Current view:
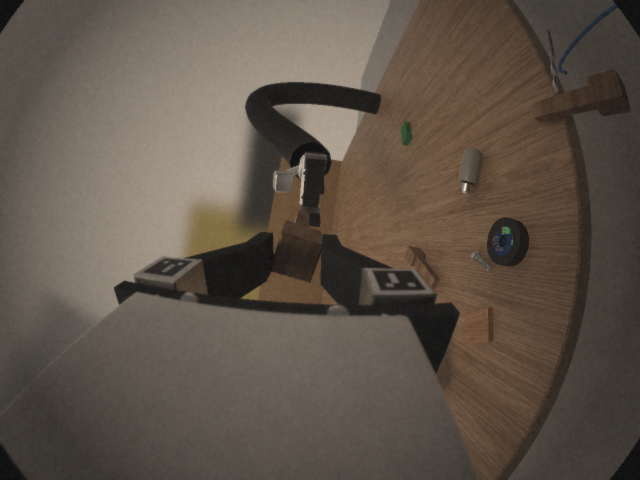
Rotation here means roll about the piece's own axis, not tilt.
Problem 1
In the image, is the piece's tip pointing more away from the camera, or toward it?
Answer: away
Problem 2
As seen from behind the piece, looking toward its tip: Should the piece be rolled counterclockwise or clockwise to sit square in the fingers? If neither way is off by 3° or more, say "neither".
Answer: counterclockwise
